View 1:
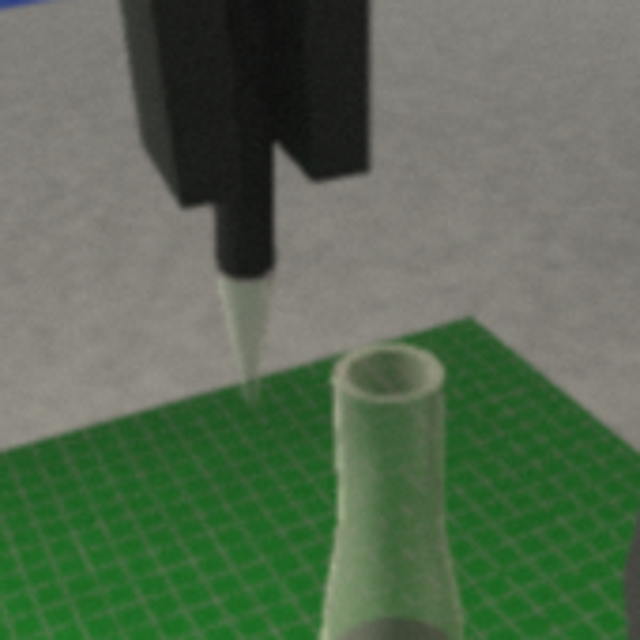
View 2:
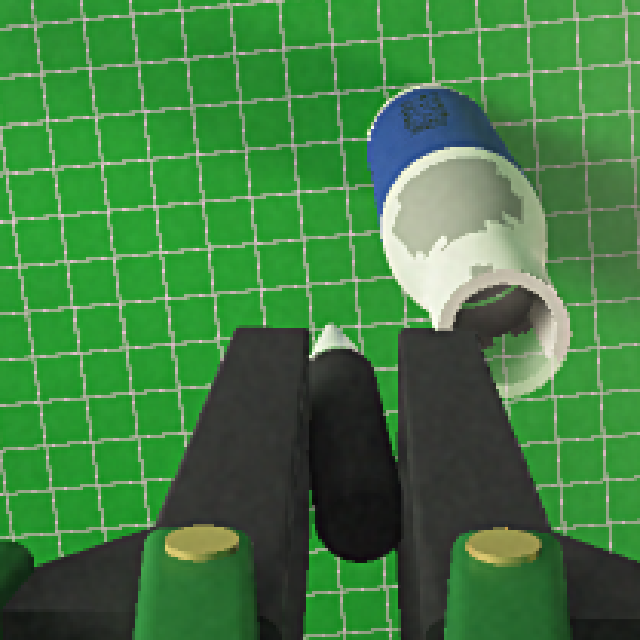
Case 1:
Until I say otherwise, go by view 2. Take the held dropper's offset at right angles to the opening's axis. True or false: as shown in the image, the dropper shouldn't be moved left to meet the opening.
True

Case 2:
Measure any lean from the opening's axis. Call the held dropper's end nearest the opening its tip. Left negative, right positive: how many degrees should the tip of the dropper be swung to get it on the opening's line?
2°

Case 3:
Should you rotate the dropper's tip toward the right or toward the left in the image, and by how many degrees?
Toward the right, 2°

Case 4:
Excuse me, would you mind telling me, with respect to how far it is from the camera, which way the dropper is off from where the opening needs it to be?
Too near the camera

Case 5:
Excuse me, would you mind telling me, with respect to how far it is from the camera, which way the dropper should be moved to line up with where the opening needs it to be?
Farther from the camera
